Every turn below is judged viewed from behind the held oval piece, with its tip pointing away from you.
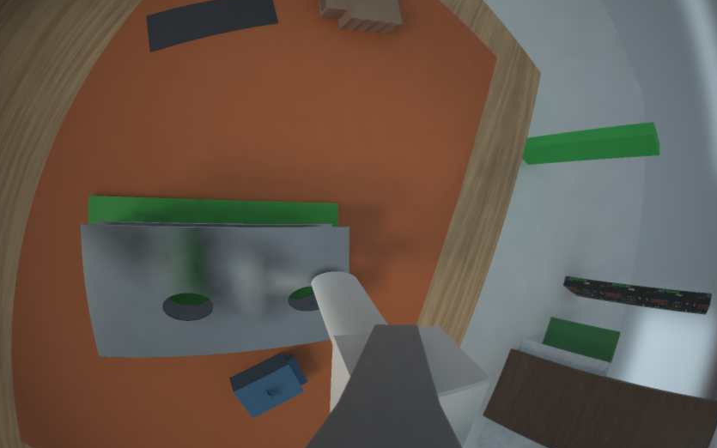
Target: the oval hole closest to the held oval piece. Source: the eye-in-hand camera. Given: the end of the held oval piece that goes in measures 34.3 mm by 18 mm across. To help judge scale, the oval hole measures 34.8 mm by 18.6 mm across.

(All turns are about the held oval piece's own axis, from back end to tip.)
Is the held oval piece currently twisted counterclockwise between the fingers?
no

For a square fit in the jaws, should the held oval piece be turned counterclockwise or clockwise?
counterclockwise
